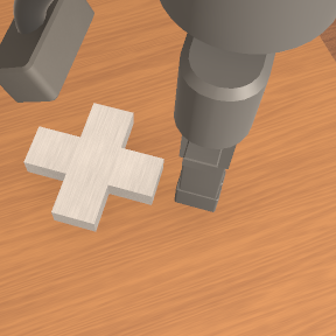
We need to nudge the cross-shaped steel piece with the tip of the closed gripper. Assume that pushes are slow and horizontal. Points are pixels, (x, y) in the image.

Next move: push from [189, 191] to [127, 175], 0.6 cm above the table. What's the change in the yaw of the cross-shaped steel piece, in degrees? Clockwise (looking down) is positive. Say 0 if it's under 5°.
0
